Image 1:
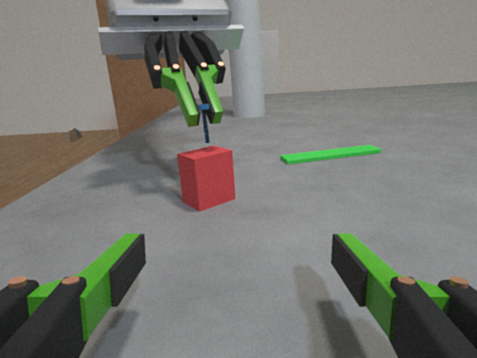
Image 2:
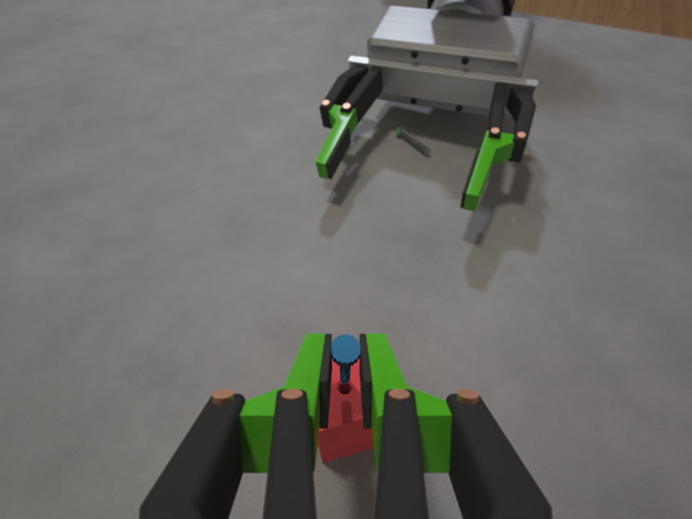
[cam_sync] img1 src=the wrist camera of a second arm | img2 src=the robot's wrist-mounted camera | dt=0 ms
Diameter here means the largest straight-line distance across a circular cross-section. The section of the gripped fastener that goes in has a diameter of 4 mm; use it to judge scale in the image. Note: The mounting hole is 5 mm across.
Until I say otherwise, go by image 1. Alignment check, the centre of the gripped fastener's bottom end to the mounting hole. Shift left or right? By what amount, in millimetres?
0 mm
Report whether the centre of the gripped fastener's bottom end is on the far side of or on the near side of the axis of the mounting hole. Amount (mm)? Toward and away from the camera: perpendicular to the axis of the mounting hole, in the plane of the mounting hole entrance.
1 mm to the near side
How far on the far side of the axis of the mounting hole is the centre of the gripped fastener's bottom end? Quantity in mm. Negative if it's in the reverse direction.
-1
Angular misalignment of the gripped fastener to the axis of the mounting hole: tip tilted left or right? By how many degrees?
2.1° right
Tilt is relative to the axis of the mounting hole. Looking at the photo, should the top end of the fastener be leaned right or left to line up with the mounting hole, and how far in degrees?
Right, 2.1°
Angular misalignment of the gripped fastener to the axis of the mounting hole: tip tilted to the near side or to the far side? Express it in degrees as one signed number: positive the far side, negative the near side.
-5.9
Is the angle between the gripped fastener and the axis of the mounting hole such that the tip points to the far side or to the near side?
Near side
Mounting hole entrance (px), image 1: (208, 150)
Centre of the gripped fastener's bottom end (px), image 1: (207, 143)
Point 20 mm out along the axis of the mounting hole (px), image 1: (206, 126)
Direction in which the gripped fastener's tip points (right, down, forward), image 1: [0.11, 0.97, 0.23]
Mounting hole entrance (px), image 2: (344, 387)
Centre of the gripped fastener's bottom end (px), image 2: (345, 378)
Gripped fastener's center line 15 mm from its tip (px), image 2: (345, 364)
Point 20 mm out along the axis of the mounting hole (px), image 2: (344, 363)
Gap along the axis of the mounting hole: 7 mm
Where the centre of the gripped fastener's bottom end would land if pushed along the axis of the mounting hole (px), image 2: (345, 386)
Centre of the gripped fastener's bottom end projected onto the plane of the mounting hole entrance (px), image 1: (208, 151)
